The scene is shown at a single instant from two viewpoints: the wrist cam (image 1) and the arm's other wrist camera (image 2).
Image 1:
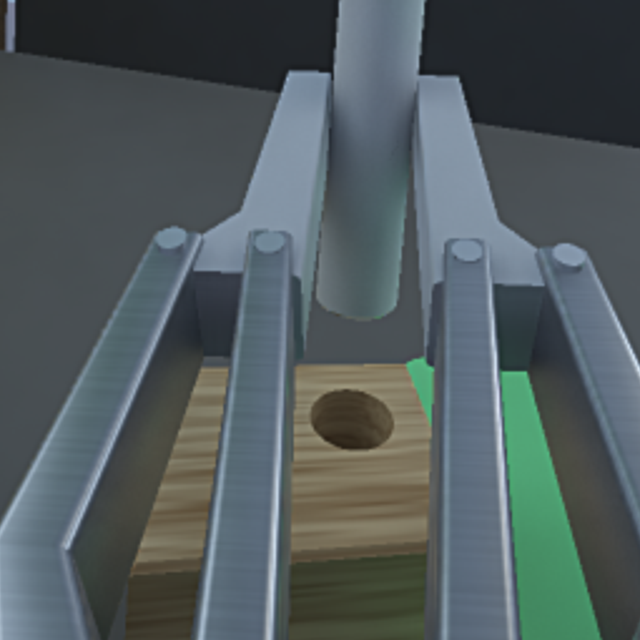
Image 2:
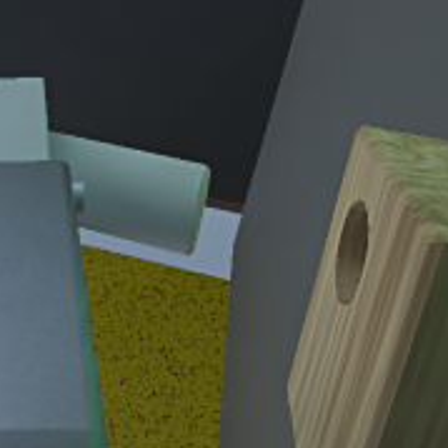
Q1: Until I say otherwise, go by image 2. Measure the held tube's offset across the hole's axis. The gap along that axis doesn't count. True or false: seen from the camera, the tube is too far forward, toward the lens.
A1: False
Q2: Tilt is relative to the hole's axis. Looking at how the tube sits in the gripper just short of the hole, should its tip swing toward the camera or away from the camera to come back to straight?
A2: Its tip should swing 5.1° away from the camera.
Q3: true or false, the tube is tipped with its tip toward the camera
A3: true
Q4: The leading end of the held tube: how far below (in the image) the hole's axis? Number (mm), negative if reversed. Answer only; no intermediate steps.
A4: -1.3
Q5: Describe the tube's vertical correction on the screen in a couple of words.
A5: Move it down
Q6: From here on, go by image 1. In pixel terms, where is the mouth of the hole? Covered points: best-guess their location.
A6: (351, 418)
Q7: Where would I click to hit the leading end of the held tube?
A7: (356, 301)
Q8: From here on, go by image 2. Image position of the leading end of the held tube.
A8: (201, 211)
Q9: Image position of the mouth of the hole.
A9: (351, 251)
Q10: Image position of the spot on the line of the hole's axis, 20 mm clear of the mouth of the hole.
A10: (238, 226)
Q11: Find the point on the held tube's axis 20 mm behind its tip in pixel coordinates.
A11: (107, 188)
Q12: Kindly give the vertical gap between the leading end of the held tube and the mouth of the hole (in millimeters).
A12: 26.9 mm
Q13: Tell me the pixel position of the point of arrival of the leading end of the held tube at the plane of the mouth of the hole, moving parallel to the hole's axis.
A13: (344, 243)
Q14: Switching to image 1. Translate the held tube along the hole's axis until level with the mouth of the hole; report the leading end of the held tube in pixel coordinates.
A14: (343, 401)
